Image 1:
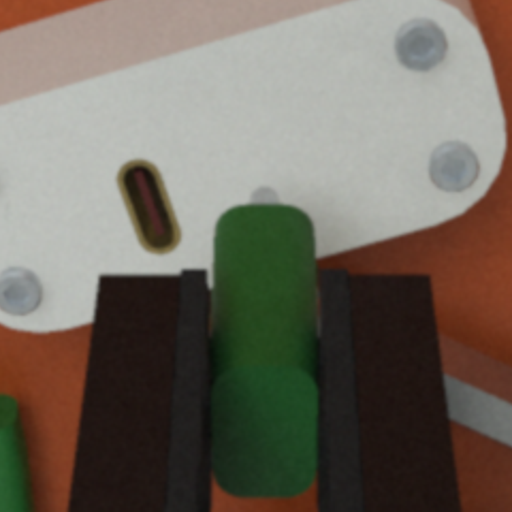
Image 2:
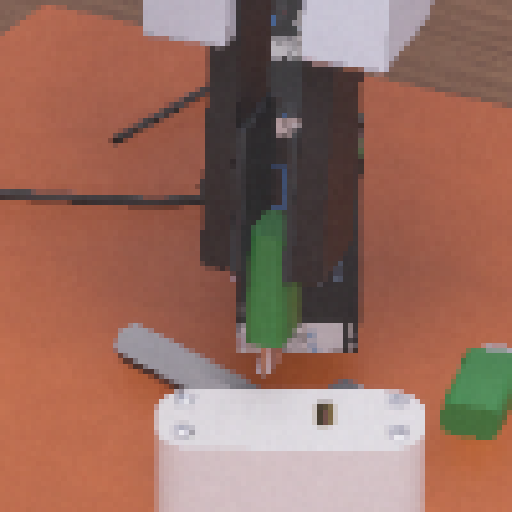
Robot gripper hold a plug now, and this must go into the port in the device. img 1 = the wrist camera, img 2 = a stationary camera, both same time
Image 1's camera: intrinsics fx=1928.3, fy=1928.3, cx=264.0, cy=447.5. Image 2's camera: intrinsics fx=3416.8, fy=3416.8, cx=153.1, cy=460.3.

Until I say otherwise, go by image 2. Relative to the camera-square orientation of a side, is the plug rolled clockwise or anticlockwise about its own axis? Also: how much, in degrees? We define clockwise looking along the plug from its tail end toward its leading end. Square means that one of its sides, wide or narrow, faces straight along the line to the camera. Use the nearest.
Hard to tell from this view: probably between 46° clockwise and 9° anticlockwise. I'd look again from closer, or from another side.
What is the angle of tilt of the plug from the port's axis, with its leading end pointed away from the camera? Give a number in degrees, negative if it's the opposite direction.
-3
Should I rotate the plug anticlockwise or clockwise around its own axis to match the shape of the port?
anticlockwise
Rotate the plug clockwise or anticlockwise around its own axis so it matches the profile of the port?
anticlockwise
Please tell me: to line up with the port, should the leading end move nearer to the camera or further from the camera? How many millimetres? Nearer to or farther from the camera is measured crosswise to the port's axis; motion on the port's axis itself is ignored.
nearer, 0.1 mm
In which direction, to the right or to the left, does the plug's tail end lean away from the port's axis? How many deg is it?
right, 3°
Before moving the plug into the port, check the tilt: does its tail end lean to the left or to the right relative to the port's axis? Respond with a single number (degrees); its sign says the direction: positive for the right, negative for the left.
3
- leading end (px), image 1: [264, 227]
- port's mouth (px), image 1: [149, 207]
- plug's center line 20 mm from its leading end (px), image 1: [264, 354]
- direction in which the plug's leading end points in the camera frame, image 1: [0.00, -0.59, 0.81]
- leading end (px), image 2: [269, 366]
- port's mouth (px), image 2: [324, 414]
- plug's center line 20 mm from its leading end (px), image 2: [274, 274]
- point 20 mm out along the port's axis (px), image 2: [325, 326]
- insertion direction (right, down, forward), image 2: [0.02, 0.85, 0.53]
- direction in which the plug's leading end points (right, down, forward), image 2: [-0.03, 0.88, 0.48]
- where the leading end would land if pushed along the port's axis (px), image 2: [269, 414]
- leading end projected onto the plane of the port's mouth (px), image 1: [261, 174]
